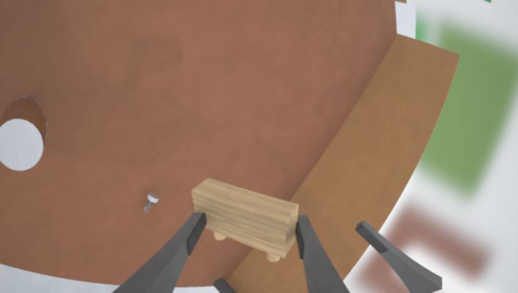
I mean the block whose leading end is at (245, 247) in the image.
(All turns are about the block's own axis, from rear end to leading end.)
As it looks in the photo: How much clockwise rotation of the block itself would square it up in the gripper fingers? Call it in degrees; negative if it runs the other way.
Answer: -26
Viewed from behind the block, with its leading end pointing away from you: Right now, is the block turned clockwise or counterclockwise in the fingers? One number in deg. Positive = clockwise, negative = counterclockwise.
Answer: 26
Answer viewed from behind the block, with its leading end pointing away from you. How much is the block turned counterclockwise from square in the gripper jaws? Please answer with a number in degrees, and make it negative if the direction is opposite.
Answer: -26
